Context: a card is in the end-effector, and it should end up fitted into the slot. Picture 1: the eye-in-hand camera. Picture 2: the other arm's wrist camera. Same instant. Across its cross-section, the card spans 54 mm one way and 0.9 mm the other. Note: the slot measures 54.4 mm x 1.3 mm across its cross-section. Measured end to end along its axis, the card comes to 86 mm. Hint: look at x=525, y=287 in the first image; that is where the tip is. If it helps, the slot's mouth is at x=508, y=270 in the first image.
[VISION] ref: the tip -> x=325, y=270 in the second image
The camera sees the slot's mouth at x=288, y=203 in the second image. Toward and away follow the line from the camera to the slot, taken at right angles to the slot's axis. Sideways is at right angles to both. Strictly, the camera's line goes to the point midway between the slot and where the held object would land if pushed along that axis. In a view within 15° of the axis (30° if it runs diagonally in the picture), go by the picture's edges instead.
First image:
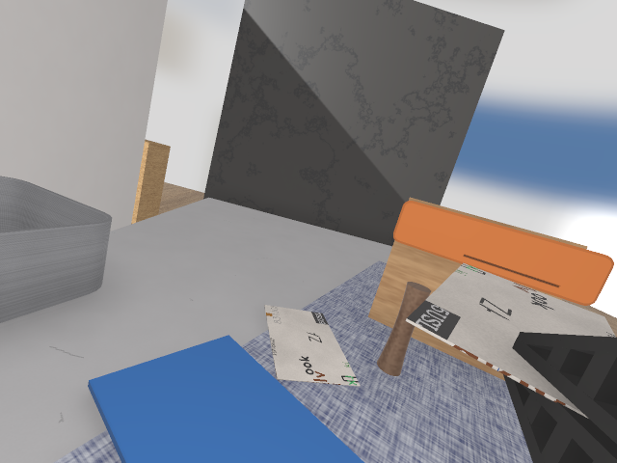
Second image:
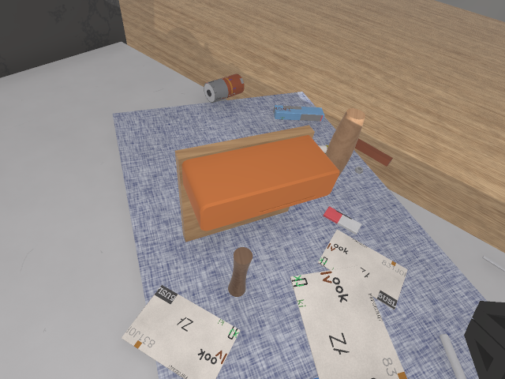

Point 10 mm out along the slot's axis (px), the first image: x=512, y=273
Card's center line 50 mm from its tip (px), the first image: x=521, y=325
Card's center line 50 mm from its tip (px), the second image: x=353, y=348
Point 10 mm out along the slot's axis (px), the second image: x=294, y=212
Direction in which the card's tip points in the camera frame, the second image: [-0.21, -0.81, 0.55]
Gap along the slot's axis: 64.6 mm
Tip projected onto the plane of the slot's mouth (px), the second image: x=283, y=203
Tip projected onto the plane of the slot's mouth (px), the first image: x=500, y=263
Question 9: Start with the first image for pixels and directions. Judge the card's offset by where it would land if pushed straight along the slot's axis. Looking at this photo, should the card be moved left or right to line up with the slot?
It should be moved right.
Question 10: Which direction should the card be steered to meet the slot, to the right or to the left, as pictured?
It should be steered to the right.
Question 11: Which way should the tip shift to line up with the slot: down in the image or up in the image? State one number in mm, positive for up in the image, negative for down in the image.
-3.7
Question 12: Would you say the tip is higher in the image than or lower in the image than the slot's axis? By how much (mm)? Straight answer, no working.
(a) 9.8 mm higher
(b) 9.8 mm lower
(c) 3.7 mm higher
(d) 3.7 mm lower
c
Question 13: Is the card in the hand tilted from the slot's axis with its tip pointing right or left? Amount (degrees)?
Right, 12.7 degrees
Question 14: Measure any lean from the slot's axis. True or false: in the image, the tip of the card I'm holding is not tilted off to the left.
True
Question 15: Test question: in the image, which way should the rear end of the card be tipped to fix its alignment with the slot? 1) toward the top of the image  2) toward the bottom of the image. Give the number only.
1
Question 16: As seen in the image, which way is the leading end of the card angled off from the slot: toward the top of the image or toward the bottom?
top
